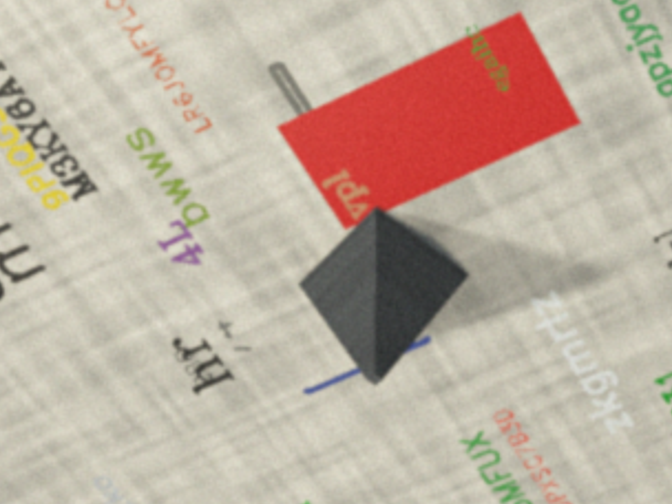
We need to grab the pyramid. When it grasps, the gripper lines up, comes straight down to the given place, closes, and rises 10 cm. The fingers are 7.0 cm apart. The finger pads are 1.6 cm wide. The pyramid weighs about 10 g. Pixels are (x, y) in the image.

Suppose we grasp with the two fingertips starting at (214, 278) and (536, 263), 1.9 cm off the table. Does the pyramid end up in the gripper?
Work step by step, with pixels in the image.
Way in: clear.
The fingers overlap it by 0.6 cm from their tips.
They meet a corner or a slope.
That's too steep for friction to hold.
Answer: No
